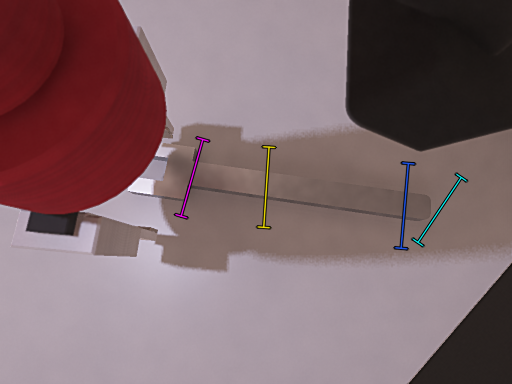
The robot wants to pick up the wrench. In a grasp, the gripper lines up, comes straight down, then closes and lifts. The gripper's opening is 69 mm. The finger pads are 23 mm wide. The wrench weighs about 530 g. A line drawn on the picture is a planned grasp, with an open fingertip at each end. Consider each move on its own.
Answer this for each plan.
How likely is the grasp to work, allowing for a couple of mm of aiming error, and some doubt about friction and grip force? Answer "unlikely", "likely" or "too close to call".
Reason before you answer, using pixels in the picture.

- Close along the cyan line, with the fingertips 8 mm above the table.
Open fingertips: [417, 242] and [461, 177]
Way in: clear.
The fingers overlap it by 4 mm from their tips.
They only catch its edge, so the first finger pushes it aside.
Answer: unlikely

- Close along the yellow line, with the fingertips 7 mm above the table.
Open fingertips: [263, 227] and [269, 147]
Way in: clear.
The fingers overlap it by 5 mm from their tips.
Width at the pads: 21 mm
Once gripped, the pads press on it head-on.
Weight: about 530 g
Center of mass: [266, 185], 0 mm horizontally from the middle of where it's gripped
The pads can hold that.
Answer: likely
